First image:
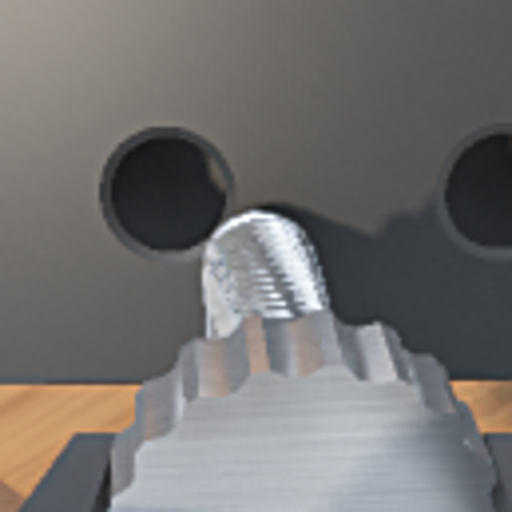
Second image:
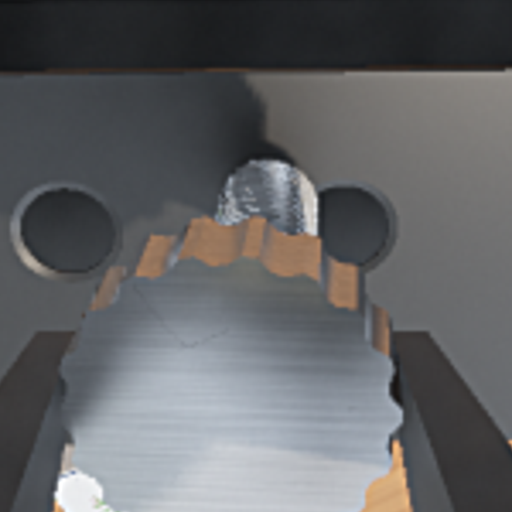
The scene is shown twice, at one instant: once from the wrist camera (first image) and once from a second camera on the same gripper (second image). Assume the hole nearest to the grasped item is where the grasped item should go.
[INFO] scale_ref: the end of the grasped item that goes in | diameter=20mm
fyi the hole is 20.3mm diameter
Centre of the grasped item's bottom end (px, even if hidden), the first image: (259, 265)
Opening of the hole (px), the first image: (168, 196)
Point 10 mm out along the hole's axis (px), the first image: (163, 210)
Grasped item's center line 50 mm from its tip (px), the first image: (283, 401)
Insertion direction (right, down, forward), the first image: [-0.01, -0.45, 0.89]
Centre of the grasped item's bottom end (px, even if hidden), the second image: (268, 204)
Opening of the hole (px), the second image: (341, 230)
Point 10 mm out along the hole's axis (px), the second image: (345, 253)
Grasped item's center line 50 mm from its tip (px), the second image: (248, 307)
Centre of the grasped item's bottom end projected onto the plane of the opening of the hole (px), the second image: (267, 187)
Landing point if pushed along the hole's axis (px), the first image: (260, 252)
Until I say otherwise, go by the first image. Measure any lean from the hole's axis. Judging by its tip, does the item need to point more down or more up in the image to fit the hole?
down
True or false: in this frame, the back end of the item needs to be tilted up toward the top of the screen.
True
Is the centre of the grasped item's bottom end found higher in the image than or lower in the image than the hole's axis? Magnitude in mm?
Lower, 10.0 mm
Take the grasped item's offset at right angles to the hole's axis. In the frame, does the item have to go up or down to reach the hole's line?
It has to go up in the frame.
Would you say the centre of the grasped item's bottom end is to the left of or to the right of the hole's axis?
Right
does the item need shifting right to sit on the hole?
no
